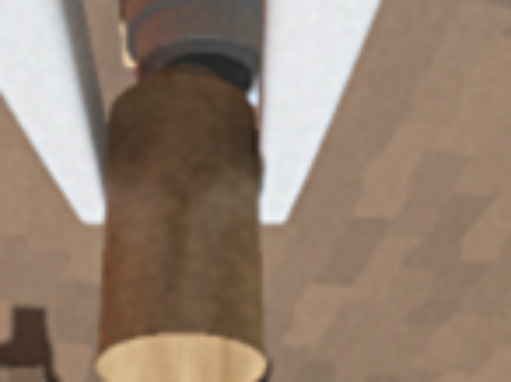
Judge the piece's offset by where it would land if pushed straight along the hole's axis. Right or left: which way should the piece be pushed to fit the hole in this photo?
It should be pushed to the right.
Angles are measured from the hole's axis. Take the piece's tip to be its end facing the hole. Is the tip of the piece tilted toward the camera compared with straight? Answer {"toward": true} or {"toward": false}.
{"toward": false}
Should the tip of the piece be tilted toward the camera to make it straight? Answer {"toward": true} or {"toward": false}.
{"toward": true}
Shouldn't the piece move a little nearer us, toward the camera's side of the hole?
Yes
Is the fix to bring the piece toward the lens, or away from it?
Toward the lens, 2.3 mm.
